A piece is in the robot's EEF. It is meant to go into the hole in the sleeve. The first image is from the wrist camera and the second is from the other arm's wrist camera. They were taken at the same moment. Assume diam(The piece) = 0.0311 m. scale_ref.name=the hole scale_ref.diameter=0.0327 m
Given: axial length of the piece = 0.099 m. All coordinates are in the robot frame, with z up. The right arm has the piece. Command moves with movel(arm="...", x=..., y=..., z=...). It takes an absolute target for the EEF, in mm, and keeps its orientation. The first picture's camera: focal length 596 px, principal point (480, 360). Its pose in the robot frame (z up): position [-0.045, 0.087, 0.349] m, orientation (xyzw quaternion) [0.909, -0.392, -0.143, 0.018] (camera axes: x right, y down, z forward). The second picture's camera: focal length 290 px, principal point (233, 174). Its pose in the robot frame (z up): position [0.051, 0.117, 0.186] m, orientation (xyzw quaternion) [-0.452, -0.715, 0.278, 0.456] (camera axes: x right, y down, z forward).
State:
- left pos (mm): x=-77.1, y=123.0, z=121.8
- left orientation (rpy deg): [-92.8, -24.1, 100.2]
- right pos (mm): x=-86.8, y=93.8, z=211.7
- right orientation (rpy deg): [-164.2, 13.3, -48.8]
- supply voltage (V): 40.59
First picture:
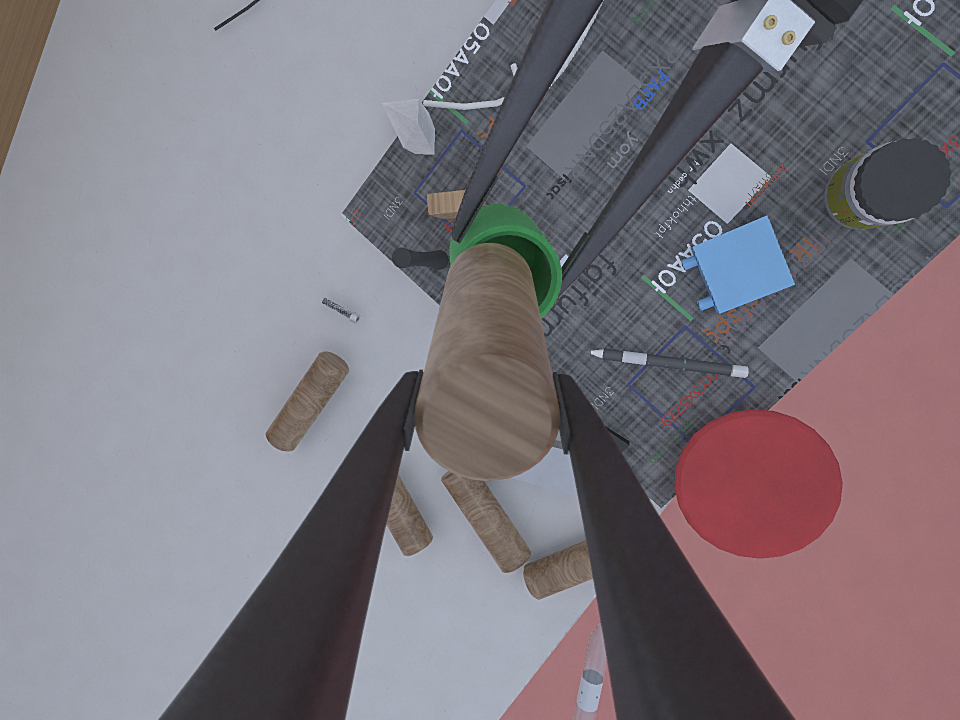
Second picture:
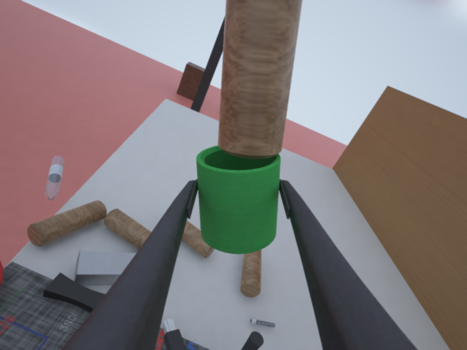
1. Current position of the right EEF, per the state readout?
x=-86.8, y=93.8, z=211.7
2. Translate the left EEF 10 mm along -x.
movel(arm="left", x=-87.1, y=123.0, z=121.8)
